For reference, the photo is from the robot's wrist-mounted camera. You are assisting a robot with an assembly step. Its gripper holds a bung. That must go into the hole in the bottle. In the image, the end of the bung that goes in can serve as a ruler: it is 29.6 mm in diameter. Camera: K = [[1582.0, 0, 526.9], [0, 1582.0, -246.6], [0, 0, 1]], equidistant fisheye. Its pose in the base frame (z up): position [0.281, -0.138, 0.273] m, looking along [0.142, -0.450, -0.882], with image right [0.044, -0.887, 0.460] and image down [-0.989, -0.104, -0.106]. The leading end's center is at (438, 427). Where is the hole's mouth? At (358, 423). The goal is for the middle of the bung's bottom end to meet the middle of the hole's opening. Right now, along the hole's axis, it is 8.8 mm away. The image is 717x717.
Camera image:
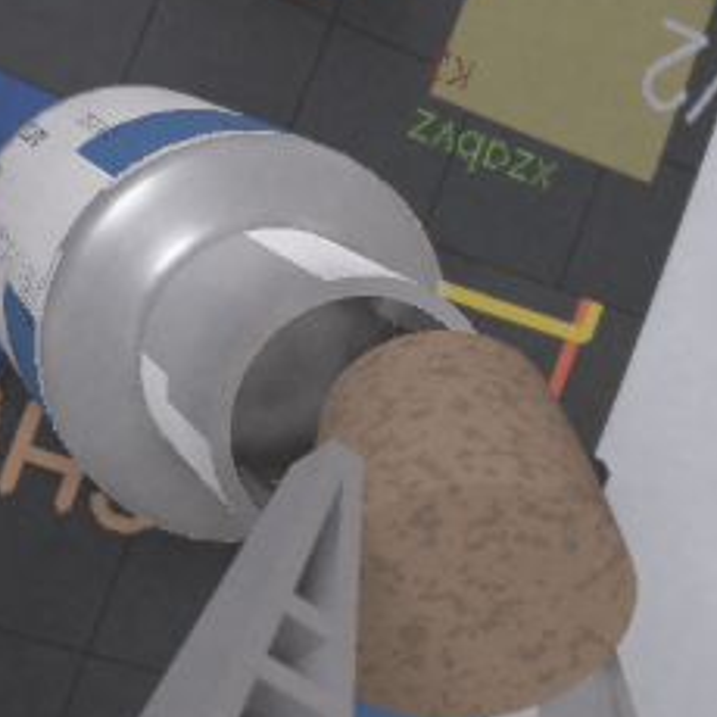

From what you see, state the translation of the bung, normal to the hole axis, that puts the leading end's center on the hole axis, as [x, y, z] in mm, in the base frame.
[-1.7, 5.7, 0.0]

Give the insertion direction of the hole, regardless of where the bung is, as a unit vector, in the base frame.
[0.00, 0.00, -1.00]

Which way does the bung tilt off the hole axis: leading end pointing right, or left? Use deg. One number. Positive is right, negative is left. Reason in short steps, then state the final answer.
Leading end at (438, 427)
30 mm back along its center line: (470, 609)
If it were straight, that would be at (572, 512)
The difference has a component of 88.2 px left
At about 9.82 px/mm, that's 88.2 / 9.82 = 9.0 mm
Its back end leans asin(9.0 / 30) = 17° that way, so its leading end points right
So: 17

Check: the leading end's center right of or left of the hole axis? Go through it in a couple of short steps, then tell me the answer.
Leading end at (438, 427), hole at (358, 423)
Gap along the axis ≈ 8.8 mm
Pushed straight in, it lands at (406, 406)
Its miss has a component of 48.2 px right
Scale that way ≈ 8.27 px/mm
Offset = 48.2 / 8.27 = 5.8 mm
So: Right

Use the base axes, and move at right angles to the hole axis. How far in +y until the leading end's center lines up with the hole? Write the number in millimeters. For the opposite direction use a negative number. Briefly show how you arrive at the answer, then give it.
Move right ≈ -5.8 mm, along [0.05, -1.00, 0.00]
Move down in the image ≈ 1.4 mm, along [-1.00, -0.05, 0.00]
y: -5.8 × -1.0 + 1.4 × -0.05 = 5.7 mm
So: 5.7

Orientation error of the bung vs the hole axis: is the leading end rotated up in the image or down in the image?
Up

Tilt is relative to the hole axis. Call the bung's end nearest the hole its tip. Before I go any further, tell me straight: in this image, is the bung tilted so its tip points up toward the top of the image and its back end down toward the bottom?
Yes

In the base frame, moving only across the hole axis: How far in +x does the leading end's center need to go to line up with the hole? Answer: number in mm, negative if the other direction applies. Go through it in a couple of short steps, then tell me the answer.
Move right ≈ -5.8 mm, along [0.05, -1.00, 0.00]
Move down in the image ≈ 1.4 mm, along [-1.00, -0.05, 0.00]
x: -5.8 × 0.05 + 1.4 × -1.0 = -1.7 mm
So: -1.7

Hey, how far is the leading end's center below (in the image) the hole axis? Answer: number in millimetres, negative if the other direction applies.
-1.4

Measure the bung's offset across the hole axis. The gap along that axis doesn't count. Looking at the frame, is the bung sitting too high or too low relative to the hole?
Too high

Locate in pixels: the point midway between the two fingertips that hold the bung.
(457, 553)

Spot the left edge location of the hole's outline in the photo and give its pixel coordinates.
(230, 437)

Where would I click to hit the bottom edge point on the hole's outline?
(361, 545)

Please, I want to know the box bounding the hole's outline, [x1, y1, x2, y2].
[230, 296, 479, 546]

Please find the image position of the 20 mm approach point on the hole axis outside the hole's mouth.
(431, 476)

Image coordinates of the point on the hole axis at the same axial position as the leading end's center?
(388, 445)
